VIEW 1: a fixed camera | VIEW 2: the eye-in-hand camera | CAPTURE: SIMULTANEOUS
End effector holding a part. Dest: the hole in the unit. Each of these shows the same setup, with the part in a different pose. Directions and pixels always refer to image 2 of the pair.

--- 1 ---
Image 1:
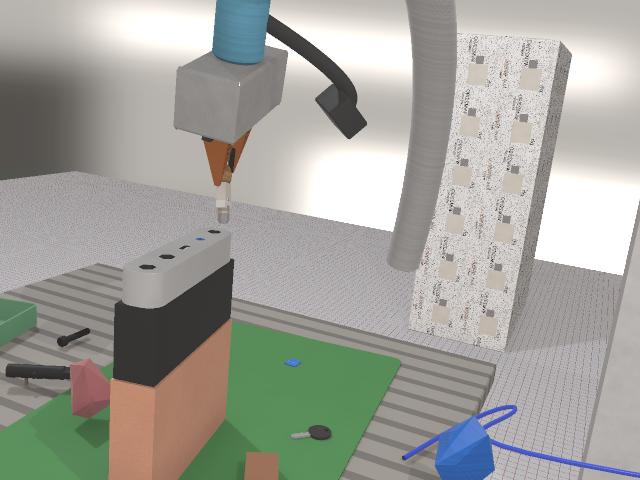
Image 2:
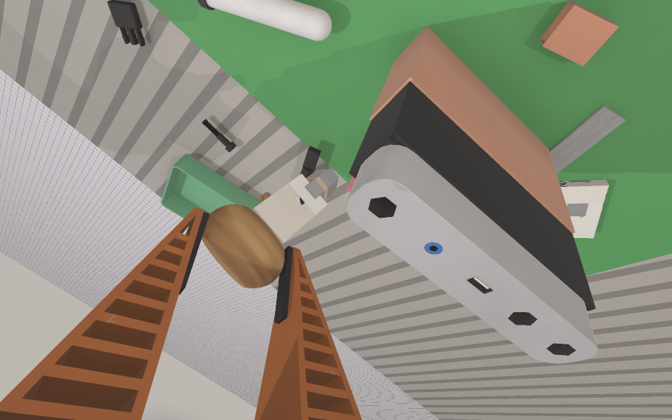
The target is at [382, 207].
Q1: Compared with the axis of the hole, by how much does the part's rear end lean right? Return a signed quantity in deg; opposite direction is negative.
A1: -19
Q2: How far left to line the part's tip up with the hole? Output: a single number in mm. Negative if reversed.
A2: -25
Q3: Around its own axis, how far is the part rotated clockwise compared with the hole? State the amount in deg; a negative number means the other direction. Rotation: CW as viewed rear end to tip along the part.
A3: 0

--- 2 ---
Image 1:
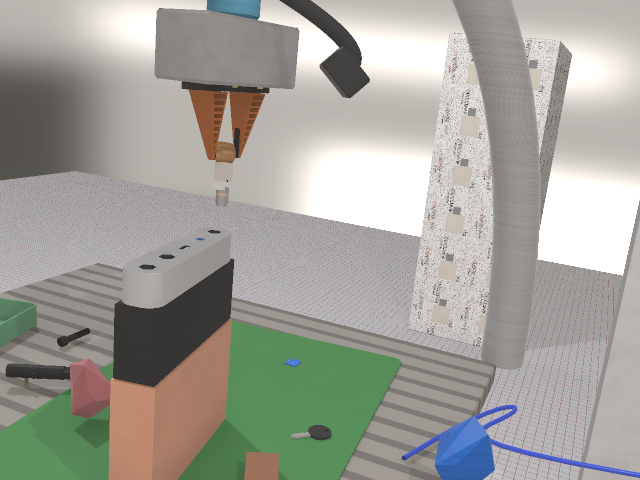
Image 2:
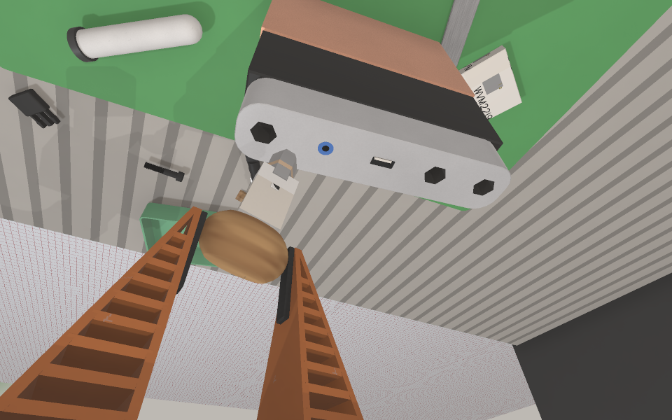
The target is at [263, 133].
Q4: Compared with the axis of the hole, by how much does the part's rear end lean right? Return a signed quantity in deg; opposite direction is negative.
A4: -11
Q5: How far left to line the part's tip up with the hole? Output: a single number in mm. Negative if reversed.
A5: 12
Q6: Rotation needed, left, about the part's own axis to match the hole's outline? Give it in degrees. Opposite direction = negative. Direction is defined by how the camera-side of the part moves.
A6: 15

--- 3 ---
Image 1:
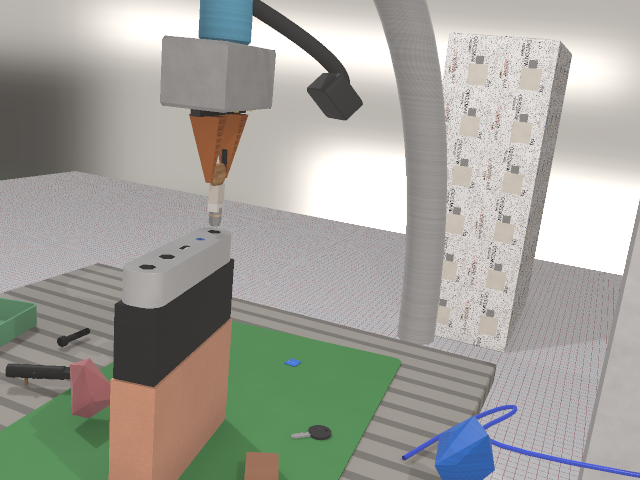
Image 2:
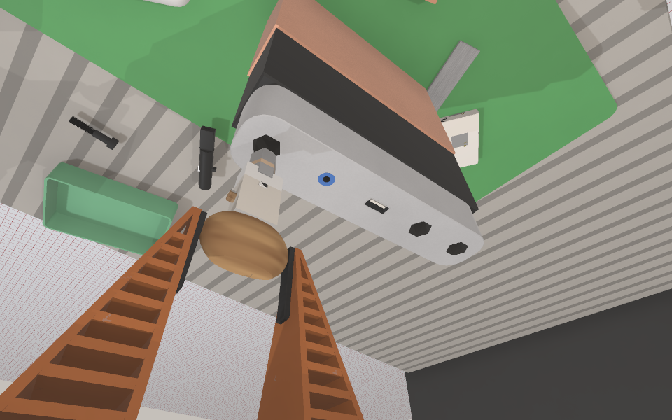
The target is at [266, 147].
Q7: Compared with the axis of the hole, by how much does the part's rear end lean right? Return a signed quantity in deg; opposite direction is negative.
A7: 0
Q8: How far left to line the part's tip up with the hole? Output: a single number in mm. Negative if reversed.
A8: 0
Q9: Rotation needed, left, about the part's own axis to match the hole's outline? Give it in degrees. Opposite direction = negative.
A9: 0

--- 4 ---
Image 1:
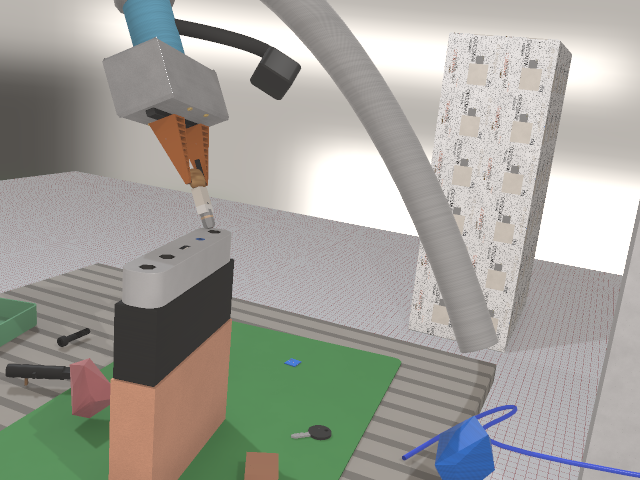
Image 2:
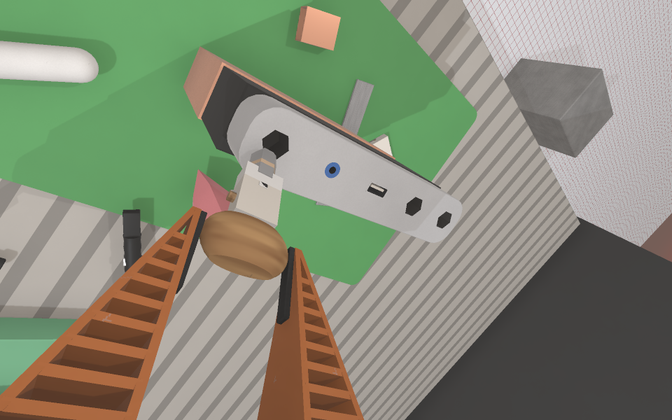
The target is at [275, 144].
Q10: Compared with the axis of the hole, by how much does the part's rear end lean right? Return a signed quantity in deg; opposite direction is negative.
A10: -24
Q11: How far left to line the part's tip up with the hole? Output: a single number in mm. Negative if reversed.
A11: -6
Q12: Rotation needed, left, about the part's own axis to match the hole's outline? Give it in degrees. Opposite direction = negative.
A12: 0
